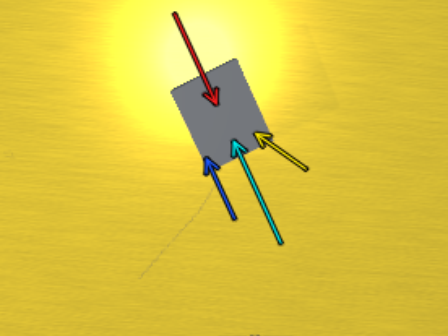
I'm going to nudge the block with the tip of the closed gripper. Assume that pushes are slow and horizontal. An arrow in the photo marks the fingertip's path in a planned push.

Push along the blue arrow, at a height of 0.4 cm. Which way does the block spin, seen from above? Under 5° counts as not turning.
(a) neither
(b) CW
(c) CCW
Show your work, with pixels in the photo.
The push goes from (234, 218) to (206, 159).
In the photo, it goes mostly up.
The center of mass is at (221, 114).
The push's line passes left of the center of mass.
Pushing up, left of the center of mass, turns it clockwise.
Answer: b
